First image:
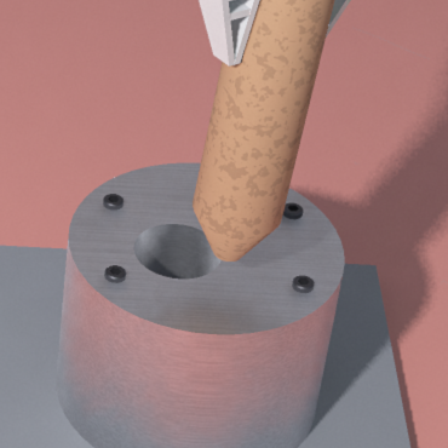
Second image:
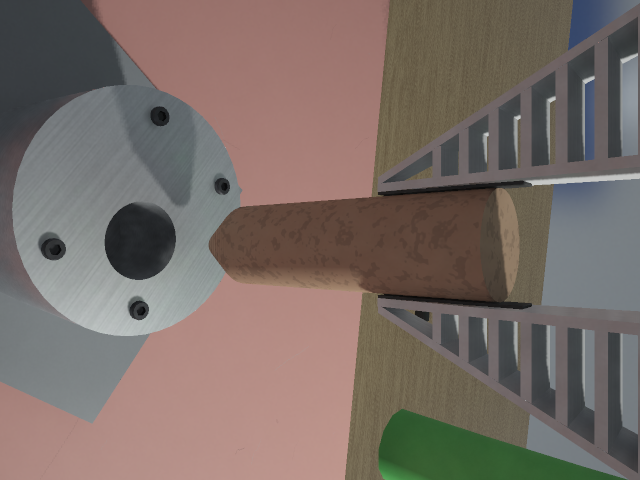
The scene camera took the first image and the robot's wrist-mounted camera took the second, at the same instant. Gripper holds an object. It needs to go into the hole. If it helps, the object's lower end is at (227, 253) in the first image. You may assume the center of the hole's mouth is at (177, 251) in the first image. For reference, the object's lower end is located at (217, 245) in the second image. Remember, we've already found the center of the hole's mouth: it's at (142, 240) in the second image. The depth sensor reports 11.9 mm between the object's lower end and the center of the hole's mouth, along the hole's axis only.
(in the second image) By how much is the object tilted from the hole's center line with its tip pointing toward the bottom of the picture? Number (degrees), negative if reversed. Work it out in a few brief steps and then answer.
Tip at (217, 245)
50 mm back along its center line: (351, 245)
If it were straight, that would be at (351, 263)
The difference has a component of 18.0 px toward the top of the picture
At about 4.12 px/mm, that's 18.0 / 4.12 = 4.4 mm
Its tail end leans asin(4.4 / 50) = 5° that way, so its tip points toward the bottom of the picture
Final answer: 5
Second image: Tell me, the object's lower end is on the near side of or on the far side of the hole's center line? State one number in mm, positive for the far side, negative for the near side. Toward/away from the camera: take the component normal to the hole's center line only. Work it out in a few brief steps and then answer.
The second image: tip at (217, 245), hole at (142, 240)
The first image: tip at (227, 253), hole at (177, 251)
Let g be the gap along the axis, d the offset away from the second image's camera, and s the offset downward in the second image
s ≈ -1.9 mm
In the second image it looks 21.7 mm out along the axis: 0.53 g + 0.85 d + 0.01 s = 21.7
In the first image it looks 1.0 mm out along the axis: 0.78 g - 0.5 d - 0.37 s = 1.0
Solving: g = 12.0 mm, d = 18.1 mm
Final answer: 18.1
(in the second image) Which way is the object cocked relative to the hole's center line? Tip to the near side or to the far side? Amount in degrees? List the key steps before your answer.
If it were straight, the object would be seen about 40° from end-on
It's seen about 39° from end-on
Its tail end leans 40 - 39 = 1° to the near side, so its tip points to the far side
Final answer: far side, 1 deg
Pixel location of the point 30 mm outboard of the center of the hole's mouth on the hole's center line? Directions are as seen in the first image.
(189, 159)
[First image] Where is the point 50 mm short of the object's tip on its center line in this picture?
(265, 85)
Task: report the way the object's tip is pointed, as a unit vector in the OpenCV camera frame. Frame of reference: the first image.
[-0.08, 0.81, 0.58]
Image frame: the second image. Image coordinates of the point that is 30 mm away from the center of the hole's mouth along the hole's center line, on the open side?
(207, 250)
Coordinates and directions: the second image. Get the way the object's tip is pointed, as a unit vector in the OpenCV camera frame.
[-0.77, 0.00, 0.64]
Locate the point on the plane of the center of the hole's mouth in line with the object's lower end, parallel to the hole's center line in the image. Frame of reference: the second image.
(193, 241)
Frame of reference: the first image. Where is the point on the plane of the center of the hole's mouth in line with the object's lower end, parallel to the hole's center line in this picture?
(221, 289)
